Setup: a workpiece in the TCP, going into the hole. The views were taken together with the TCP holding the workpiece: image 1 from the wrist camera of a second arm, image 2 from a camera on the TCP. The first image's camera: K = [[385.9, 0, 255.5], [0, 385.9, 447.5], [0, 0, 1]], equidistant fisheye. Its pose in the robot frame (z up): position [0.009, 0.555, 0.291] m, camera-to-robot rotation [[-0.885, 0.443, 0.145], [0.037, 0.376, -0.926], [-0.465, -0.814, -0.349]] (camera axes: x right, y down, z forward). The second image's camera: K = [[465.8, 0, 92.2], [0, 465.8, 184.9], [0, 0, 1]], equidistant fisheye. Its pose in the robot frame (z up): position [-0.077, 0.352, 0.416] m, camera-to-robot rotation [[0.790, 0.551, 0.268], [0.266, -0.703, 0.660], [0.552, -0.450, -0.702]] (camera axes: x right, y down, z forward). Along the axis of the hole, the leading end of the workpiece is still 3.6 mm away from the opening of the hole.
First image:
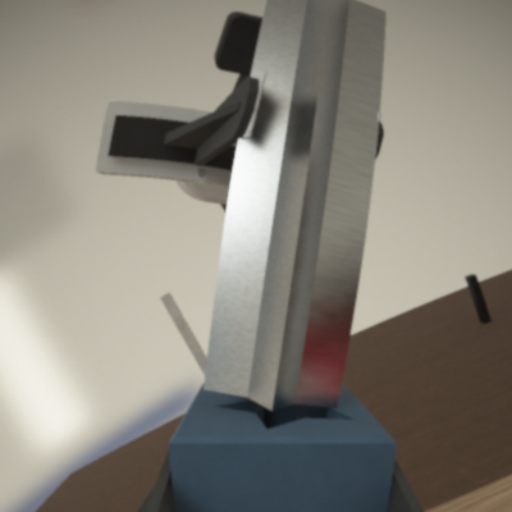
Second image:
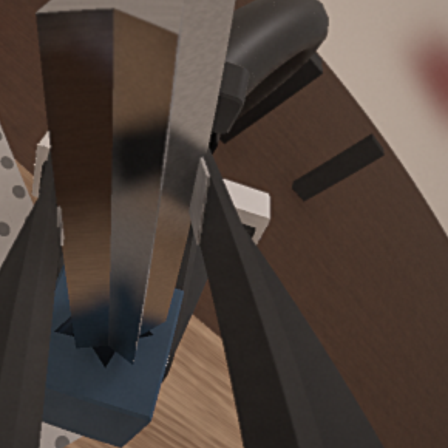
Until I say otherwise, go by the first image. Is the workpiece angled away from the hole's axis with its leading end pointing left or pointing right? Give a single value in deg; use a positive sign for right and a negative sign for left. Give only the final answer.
-8

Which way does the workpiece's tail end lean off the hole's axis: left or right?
right

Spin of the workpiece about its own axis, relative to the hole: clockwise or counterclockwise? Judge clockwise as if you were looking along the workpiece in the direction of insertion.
counterclockwise

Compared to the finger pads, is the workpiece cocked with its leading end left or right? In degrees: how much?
0°

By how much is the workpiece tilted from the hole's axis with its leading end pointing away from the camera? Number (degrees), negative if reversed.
-3
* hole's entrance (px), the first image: [287, 406]
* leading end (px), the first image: [270, 393]
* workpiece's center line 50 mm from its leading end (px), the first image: [294, 232]
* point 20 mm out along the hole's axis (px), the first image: [289, 341]
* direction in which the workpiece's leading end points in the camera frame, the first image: [-0.14, 0.93, 0.34]
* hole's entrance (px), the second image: [104, 319]
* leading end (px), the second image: [116, 321]
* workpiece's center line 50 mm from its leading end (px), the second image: [120, 258]
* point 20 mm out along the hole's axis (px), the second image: [111, 298]
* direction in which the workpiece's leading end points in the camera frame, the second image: [0.02, 0.67, 0.75]
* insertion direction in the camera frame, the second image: [-0.12, 0.66, 0.74]
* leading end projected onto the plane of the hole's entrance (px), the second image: [115, 325]
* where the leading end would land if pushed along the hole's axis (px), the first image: [270, 405]

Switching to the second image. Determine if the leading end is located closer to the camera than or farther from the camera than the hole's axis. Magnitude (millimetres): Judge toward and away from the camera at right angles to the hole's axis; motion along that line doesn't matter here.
closer, 0.9 mm
